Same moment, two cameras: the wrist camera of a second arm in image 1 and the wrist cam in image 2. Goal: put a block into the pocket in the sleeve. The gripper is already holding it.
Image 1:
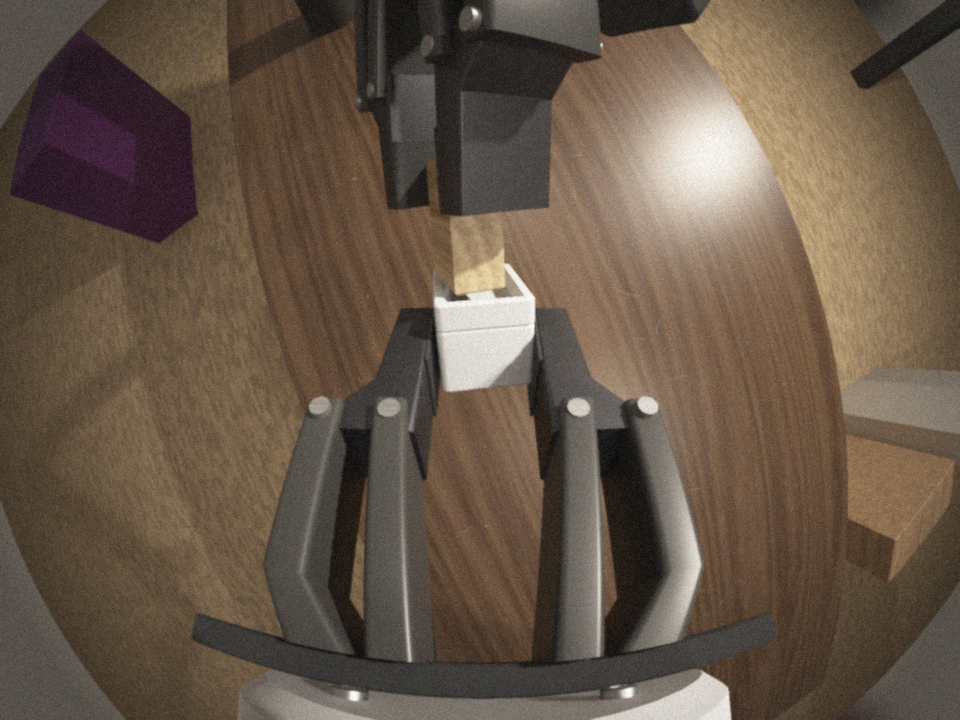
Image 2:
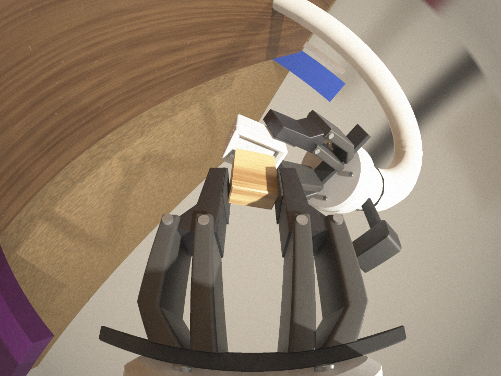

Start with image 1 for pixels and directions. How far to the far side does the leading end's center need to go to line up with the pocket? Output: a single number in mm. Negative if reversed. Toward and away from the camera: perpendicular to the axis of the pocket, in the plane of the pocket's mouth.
0.4

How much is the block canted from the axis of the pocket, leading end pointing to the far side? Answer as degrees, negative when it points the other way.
-1

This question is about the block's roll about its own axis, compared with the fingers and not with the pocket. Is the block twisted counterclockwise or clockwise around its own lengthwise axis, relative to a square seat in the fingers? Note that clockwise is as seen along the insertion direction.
clockwise

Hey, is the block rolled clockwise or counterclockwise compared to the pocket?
counterclockwise

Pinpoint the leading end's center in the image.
(467, 280)

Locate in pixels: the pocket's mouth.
(477, 281)

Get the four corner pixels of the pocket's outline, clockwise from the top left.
(446, 270), (497, 267), (515, 294), (450, 299)

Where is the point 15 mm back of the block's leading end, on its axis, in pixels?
(463, 226)

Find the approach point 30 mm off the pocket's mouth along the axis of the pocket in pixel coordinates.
(472, 169)

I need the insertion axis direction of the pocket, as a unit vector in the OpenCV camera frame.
[0.04, 0.88, 0.47]

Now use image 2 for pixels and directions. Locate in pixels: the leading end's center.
(252, 159)

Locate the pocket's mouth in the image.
(254, 155)

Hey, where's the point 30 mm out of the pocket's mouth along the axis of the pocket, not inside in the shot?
(255, 190)

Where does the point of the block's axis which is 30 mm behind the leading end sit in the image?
(252, 194)

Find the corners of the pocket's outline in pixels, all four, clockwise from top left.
(239, 137), (279, 154), (267, 172), (229, 158)

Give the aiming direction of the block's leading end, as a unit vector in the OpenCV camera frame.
[0.00, -0.69, 0.72]

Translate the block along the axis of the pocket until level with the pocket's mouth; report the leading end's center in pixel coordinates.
(252, 159)

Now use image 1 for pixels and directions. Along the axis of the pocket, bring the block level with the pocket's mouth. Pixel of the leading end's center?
(467, 282)
